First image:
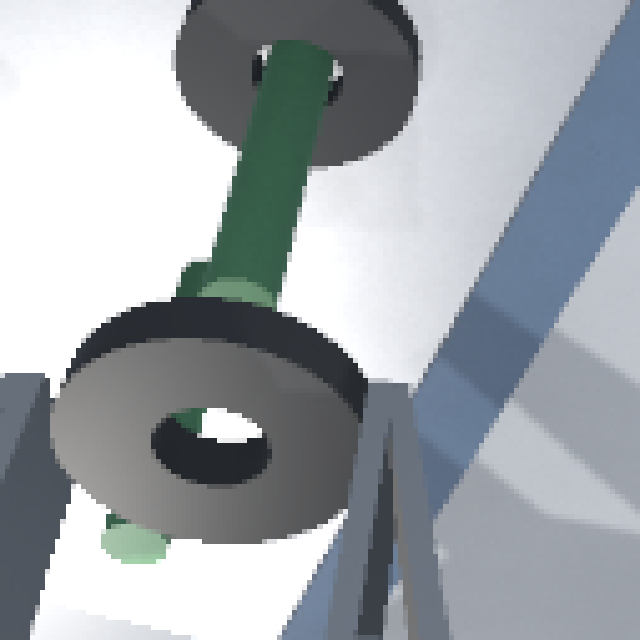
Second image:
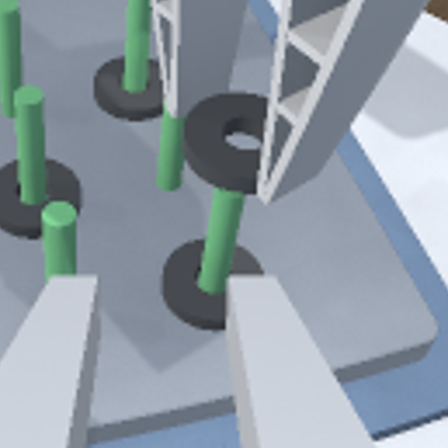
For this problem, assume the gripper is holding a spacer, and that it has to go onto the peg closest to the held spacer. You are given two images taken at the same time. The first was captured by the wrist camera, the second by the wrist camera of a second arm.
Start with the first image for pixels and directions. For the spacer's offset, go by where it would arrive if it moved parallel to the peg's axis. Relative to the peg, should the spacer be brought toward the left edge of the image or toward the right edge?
It should be brought toward the left edge.
